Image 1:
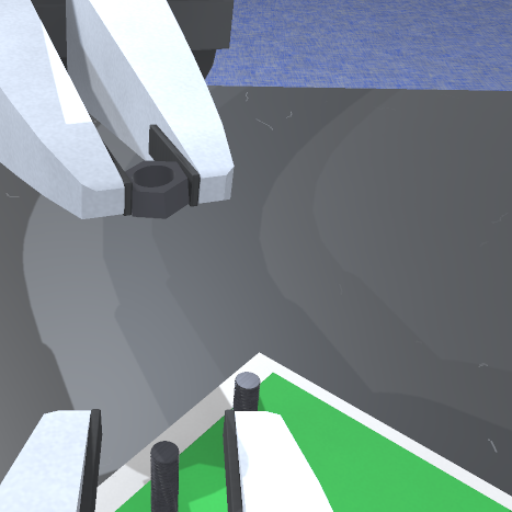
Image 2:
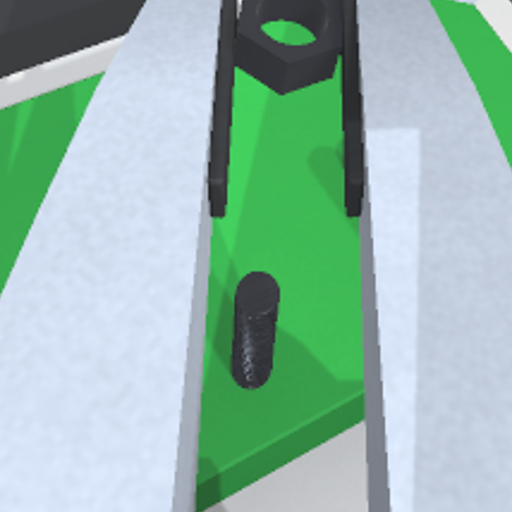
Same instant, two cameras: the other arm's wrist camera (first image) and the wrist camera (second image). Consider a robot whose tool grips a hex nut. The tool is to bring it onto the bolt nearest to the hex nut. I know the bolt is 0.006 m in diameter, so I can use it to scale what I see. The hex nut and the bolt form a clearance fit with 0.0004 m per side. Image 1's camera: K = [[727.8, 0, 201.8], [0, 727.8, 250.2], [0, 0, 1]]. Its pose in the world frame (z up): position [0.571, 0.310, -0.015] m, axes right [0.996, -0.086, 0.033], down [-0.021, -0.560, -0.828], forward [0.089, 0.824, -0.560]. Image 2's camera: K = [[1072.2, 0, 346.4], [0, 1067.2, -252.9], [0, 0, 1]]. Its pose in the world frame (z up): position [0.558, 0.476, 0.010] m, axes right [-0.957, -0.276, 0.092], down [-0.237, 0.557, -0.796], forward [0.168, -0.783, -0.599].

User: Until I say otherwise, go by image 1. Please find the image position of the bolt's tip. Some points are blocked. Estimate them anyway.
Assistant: (164, 451)
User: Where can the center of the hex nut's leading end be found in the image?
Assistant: (156, 202)
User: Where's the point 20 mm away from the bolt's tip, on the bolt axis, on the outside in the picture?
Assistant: (165, 379)
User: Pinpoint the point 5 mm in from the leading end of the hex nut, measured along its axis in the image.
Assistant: (153, 176)
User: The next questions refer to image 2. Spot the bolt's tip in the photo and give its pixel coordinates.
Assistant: (257, 292)
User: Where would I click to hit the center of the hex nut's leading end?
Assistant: (284, 49)
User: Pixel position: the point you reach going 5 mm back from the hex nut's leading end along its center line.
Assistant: (292, 15)
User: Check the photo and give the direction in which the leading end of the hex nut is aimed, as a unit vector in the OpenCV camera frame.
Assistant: [-0.18, 0.79, 0.58]
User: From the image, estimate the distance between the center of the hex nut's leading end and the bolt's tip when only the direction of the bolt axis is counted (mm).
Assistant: 56.4
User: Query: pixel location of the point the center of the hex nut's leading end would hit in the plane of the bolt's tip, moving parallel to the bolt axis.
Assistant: (259, 323)
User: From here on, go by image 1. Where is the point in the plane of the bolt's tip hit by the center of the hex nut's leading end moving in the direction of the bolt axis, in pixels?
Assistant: (156, 437)
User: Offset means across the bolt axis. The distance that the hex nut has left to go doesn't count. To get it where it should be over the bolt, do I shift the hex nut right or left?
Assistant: right
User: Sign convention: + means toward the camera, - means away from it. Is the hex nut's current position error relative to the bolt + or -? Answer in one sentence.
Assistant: The error is -.
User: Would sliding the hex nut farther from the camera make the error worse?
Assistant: Yes
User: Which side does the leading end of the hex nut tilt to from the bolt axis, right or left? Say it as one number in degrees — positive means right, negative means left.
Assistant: 5
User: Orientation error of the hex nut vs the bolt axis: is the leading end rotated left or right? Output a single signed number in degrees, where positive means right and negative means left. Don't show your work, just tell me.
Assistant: 5
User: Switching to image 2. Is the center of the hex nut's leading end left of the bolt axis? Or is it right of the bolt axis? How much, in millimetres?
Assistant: 0.5 mm right
